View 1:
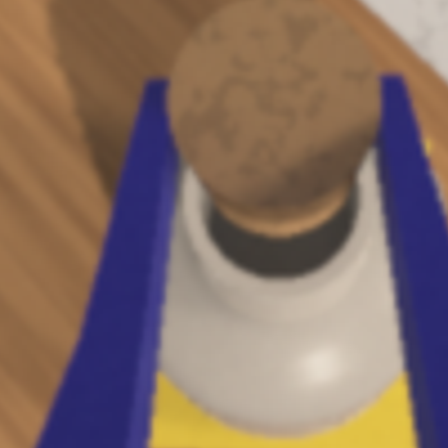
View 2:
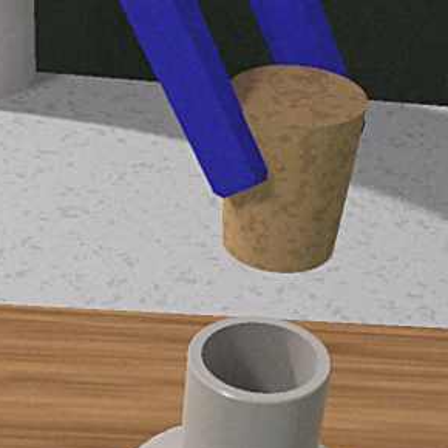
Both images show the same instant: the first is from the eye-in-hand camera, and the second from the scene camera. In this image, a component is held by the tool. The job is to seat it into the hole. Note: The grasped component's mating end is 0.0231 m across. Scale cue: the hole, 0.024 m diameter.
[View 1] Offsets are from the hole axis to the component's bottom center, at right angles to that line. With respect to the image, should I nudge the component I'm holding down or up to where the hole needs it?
down
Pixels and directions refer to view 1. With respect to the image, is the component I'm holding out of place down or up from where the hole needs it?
up
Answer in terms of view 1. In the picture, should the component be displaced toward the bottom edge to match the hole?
Yes
